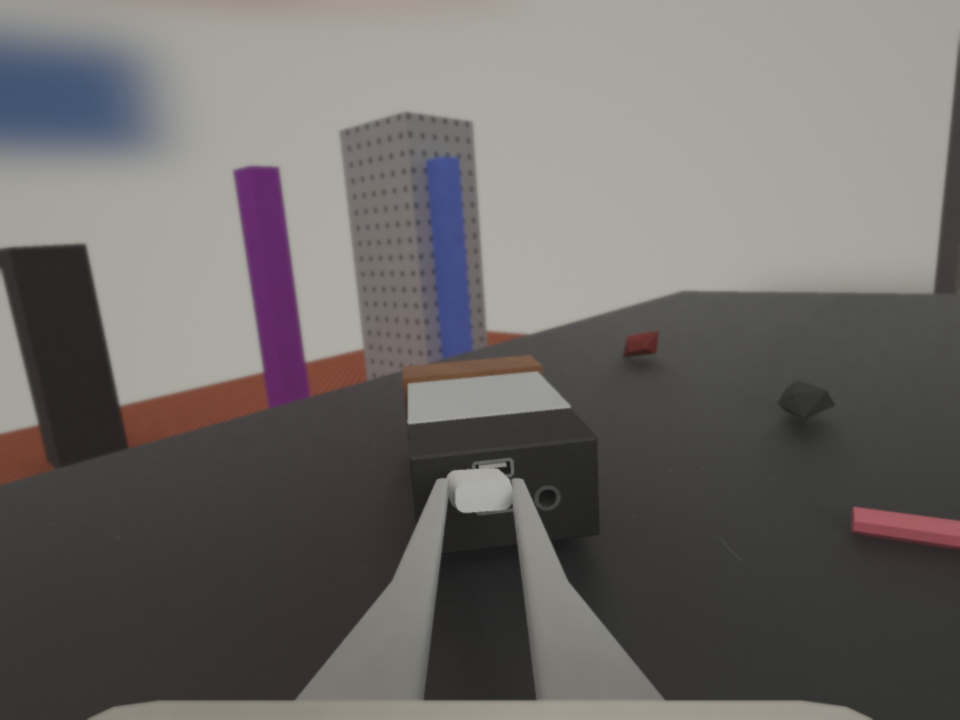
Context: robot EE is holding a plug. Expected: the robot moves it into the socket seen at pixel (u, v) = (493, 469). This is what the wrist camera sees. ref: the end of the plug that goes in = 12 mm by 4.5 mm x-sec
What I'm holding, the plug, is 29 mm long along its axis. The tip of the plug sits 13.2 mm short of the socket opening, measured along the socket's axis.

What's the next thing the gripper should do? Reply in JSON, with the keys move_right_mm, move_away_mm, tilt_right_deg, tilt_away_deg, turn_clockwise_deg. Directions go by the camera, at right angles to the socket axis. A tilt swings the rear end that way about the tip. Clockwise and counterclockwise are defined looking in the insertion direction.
{"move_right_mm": 8.4, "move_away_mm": 6.1, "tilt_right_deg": -6, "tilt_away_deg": 11, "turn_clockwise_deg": -4}
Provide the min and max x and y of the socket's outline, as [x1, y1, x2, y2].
[475, 460, 511, 477]
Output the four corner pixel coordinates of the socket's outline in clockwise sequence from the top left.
(475, 464), (510, 460), (511, 473), (476, 477)
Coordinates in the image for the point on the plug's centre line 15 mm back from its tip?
(476, 485)
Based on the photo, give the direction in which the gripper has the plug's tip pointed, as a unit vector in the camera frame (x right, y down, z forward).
[-0.16, 0.01, 0.99]
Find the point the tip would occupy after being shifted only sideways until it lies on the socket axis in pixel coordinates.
(498, 484)
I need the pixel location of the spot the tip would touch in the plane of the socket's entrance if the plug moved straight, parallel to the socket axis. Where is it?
(465, 461)
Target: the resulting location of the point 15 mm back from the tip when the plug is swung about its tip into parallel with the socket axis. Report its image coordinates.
(474, 496)
